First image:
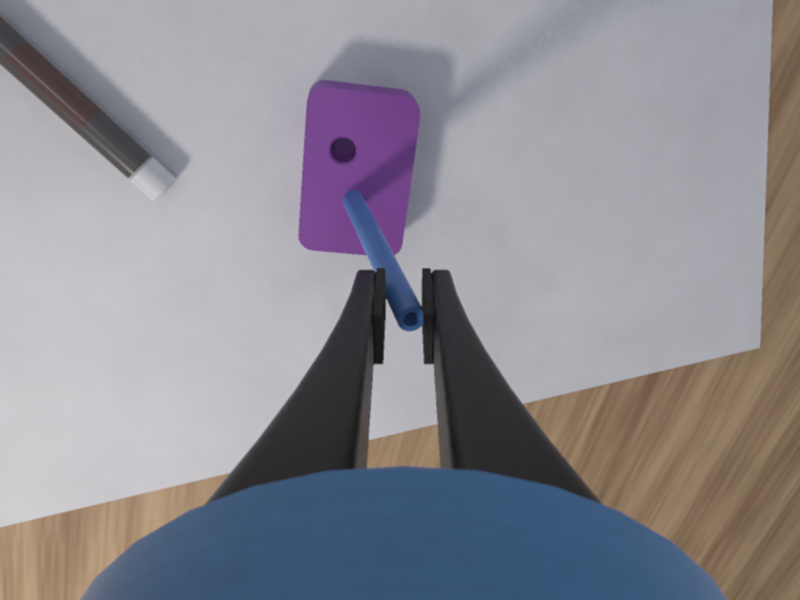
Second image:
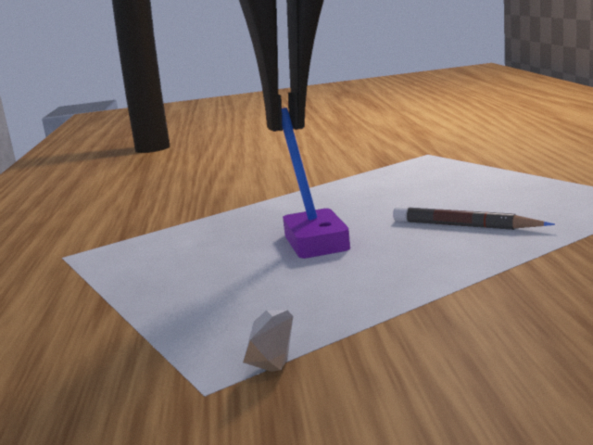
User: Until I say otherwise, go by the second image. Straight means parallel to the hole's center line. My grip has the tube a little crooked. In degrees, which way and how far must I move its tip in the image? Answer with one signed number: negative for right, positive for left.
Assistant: 9.0°
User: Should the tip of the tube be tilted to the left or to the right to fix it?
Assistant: The tip should be tilted to the left.
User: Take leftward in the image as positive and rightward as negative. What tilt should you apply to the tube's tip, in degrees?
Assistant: 9.0°
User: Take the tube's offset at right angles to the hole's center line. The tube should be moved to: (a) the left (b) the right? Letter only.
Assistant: b
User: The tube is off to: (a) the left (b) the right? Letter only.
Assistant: a
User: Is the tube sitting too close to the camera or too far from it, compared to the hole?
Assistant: Too far
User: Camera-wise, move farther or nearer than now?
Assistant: Nearer
